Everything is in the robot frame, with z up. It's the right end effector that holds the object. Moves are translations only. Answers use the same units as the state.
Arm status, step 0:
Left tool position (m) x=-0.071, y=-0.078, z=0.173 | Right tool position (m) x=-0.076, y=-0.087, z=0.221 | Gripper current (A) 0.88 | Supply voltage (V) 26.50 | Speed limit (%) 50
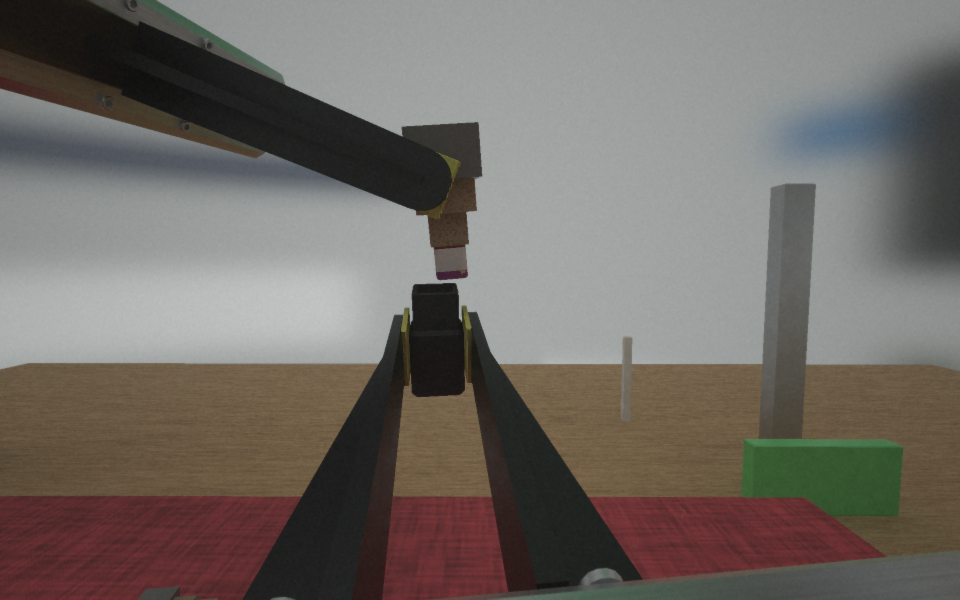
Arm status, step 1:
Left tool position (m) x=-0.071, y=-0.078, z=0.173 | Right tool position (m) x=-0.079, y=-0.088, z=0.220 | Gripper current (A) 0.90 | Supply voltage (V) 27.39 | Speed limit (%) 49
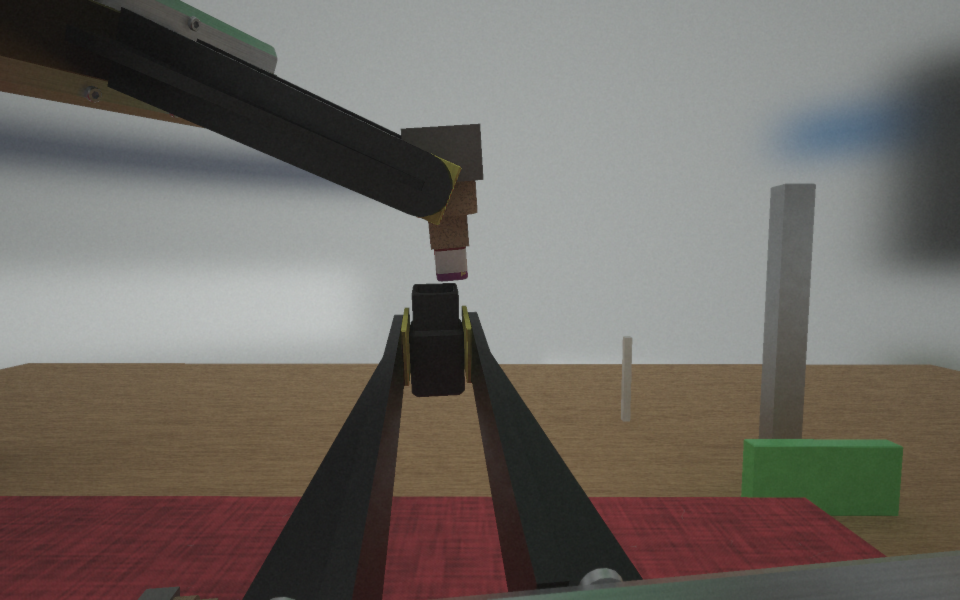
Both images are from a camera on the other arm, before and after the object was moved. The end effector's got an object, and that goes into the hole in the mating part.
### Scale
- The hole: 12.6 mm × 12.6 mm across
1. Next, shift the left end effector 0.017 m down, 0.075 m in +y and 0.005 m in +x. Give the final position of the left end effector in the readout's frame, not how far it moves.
x=-0.066, y=-0.003, z=0.156
